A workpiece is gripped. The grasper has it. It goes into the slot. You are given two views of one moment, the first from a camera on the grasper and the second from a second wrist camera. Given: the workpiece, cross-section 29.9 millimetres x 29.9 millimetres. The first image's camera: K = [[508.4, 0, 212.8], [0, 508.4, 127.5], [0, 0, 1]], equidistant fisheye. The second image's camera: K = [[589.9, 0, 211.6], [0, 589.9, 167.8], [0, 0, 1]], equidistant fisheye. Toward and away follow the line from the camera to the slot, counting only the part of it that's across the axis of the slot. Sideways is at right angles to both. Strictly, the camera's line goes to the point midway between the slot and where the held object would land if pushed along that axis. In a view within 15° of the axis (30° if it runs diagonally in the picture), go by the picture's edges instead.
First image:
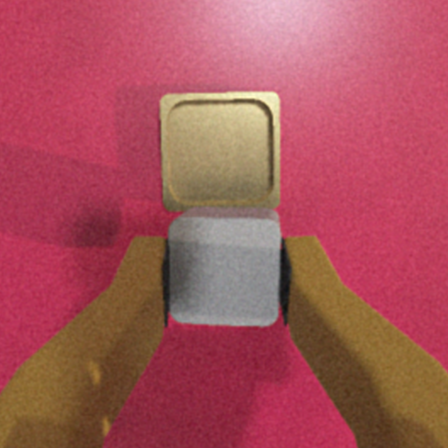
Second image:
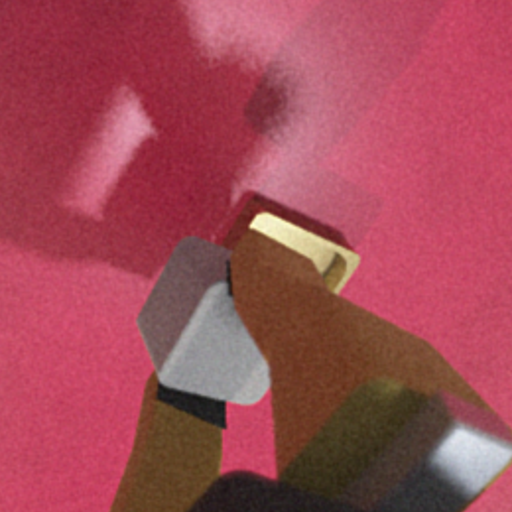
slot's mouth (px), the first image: (220, 152)
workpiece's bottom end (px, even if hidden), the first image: (231, 254)
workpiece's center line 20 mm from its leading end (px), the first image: (225, 269)
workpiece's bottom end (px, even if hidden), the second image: (204, 297)
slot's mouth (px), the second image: (280, 287)
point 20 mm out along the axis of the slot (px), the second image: (299, 324)
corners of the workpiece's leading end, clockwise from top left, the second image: (184, 232), (273, 268), (222, 353), (132, 326)
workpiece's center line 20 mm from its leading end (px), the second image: (230, 338)
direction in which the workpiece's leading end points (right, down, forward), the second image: [-0.32, -0.30, 0.90]
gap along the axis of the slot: 19.7 mm
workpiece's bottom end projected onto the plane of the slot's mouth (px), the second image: (193, 260)
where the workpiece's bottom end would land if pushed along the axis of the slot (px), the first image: (229, 238)

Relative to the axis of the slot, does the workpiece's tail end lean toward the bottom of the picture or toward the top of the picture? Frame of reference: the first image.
up

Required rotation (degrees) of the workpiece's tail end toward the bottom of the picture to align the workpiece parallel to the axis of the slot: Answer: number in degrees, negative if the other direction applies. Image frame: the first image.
+5.3

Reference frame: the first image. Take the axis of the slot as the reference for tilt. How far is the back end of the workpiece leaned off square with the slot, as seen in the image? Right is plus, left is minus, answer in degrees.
-6.8°

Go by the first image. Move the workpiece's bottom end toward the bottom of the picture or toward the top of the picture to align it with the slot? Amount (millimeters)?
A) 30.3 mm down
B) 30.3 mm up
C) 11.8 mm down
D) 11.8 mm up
B

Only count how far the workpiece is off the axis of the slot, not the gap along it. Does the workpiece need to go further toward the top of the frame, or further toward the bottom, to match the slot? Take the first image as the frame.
Further toward the top

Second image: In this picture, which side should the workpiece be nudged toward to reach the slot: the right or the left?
It should be nudged toward the right.
